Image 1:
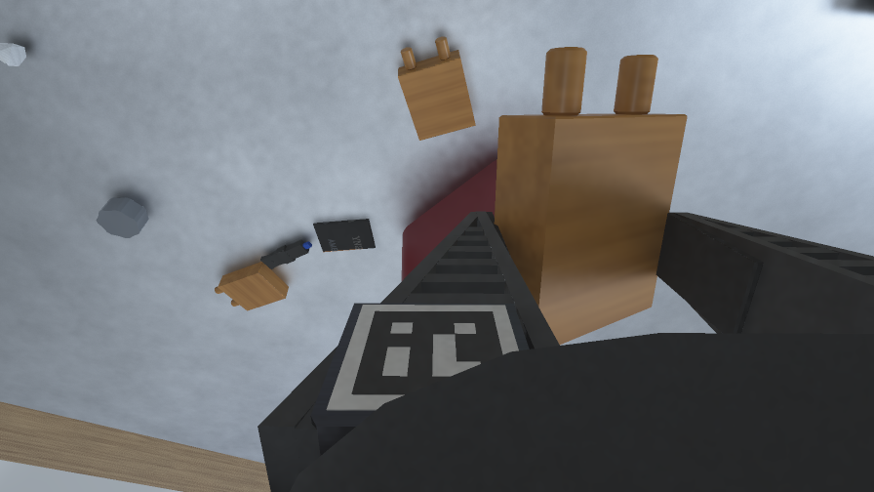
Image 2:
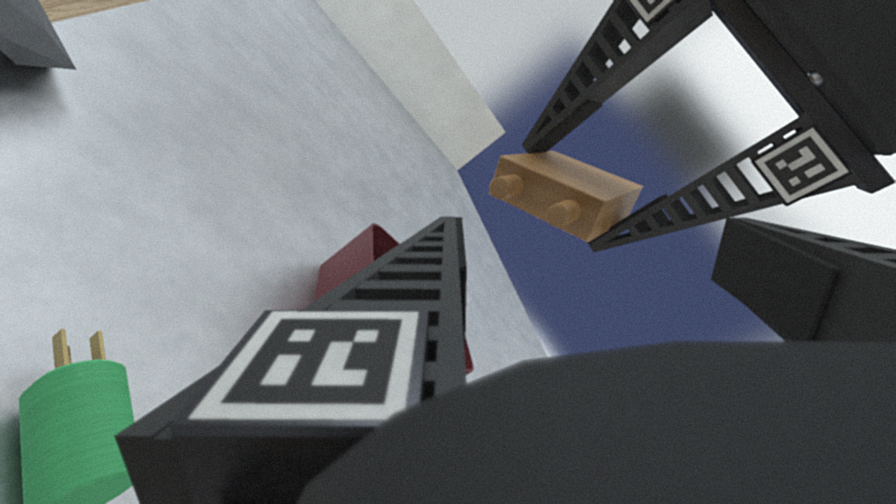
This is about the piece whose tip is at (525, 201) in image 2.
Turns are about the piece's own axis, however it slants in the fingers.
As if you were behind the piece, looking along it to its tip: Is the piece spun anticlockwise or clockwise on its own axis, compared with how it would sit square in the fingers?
Clockwise
